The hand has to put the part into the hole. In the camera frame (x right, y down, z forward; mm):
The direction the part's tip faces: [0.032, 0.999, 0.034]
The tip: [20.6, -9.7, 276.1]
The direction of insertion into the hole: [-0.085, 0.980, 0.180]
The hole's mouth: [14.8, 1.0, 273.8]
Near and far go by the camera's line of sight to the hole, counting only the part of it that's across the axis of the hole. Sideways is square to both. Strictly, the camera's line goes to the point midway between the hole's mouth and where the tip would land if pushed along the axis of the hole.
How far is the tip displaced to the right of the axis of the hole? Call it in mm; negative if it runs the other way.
4.5

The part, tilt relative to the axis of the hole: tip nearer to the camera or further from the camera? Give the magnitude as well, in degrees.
nearer, 8°

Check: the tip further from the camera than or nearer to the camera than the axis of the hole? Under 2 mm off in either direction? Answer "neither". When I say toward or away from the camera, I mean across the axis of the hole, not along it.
further

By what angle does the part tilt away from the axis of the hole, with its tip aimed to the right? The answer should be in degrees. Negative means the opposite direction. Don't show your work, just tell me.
7
